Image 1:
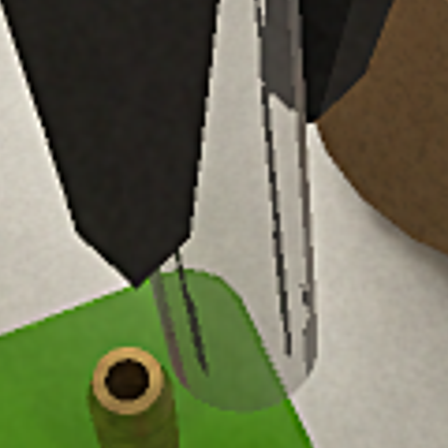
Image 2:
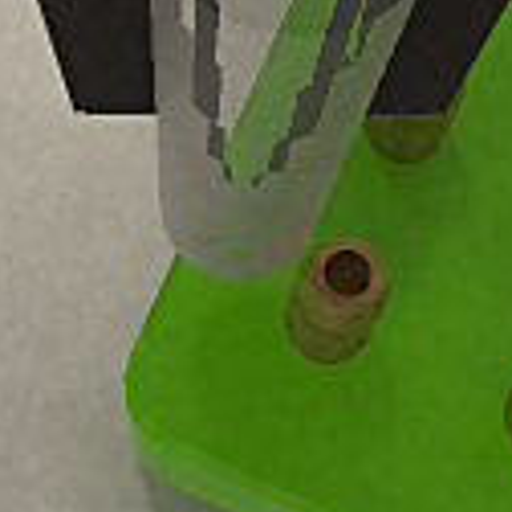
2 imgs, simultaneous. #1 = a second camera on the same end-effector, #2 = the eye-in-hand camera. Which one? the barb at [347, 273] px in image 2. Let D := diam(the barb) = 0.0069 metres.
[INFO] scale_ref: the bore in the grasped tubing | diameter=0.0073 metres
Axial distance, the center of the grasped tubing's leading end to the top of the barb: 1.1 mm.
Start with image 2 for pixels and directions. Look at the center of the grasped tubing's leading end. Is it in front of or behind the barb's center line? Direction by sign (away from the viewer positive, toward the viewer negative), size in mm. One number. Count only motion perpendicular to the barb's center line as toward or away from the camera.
+2.3
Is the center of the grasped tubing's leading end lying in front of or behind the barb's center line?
behind
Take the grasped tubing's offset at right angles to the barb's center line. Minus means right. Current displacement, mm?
8.8 mm
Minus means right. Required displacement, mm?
-8.8 mm
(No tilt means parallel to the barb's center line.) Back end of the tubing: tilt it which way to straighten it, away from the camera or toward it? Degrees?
Away from the camera, 6°
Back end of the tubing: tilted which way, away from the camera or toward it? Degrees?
Toward the camera, 6°
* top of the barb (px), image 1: (127, 380)
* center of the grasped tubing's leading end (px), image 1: (242, 344)
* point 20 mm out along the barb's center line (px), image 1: (102, 256)
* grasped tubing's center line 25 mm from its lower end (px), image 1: (212, 144)
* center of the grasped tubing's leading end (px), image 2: (238, 203)
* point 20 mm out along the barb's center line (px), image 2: (391, 170)
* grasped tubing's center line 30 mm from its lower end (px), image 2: (264, 63)
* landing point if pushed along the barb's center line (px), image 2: (237, 208)
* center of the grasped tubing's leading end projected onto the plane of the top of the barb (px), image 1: (242, 350)
